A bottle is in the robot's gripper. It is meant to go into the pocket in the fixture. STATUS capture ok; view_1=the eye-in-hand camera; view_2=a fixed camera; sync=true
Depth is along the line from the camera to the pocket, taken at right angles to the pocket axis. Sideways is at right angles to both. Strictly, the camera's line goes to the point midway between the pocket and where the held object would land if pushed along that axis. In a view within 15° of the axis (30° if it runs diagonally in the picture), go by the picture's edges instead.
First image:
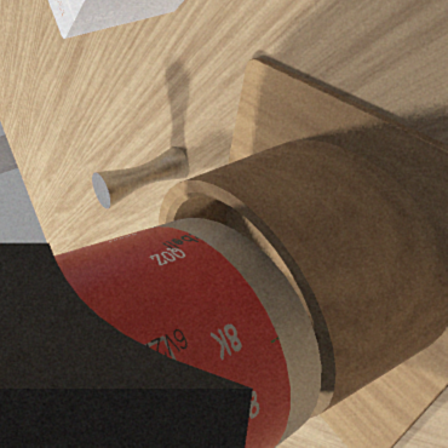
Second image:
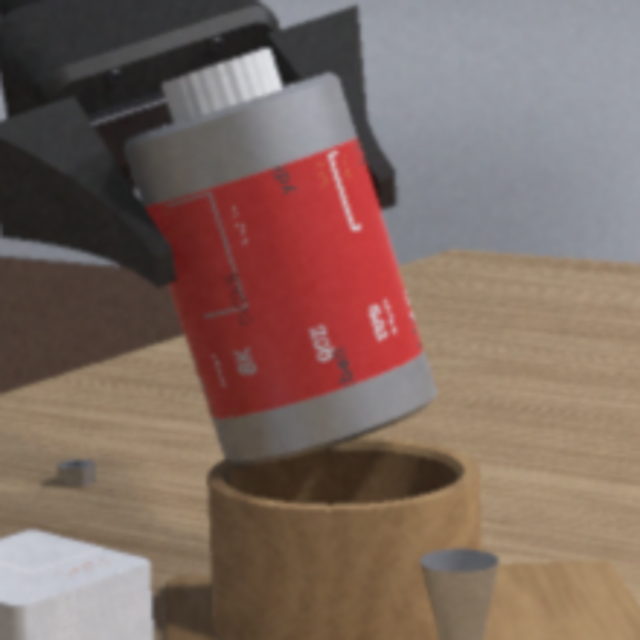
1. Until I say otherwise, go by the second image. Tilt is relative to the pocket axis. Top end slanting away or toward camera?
away
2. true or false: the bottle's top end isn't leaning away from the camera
false
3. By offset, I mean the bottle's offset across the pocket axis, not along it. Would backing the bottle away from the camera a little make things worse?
Yes
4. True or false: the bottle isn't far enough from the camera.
False
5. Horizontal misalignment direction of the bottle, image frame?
left
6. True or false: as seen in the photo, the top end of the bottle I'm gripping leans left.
True
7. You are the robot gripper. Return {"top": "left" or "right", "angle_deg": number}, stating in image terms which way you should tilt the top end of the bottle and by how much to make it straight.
{"top": "right", "angle_deg": 15.6}
